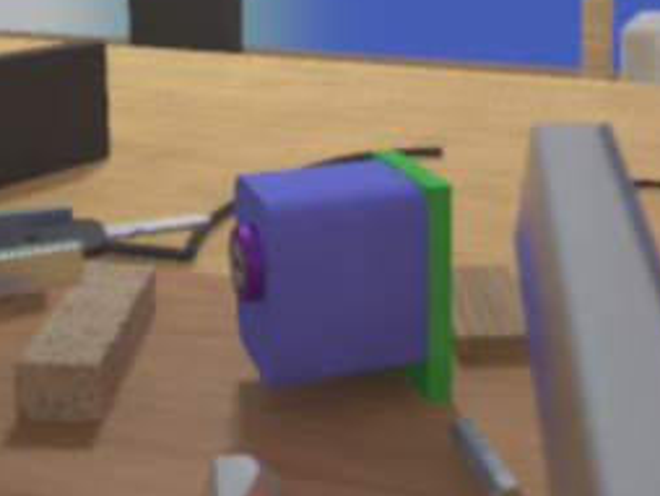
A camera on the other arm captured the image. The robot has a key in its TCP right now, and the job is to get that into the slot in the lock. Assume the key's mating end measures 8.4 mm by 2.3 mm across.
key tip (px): (209, 221)
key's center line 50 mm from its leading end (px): (45, 242)
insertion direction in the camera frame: [0.96, -0.05, 0.29]
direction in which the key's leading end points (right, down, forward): [0.94, -0.05, 0.33]
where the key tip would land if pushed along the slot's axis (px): (236, 218)
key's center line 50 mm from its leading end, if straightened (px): (44, 240)
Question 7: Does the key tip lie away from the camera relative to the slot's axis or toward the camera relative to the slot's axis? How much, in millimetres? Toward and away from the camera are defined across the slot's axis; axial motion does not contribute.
Hard to tell from this view: probably between 11.0 mm toward and 5.0 mm away. I'd look again from closer, or from another side.
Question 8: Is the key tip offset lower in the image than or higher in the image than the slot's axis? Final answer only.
higher
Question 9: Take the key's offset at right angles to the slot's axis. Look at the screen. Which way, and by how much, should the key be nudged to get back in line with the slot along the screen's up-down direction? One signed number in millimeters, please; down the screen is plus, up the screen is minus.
+14.1 mm
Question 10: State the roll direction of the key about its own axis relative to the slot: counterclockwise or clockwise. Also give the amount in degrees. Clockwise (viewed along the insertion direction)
Can't tell exactly from this view: probably between 19° clockwise and 25° counterclockwise. I'd look again from closer, or from another side.
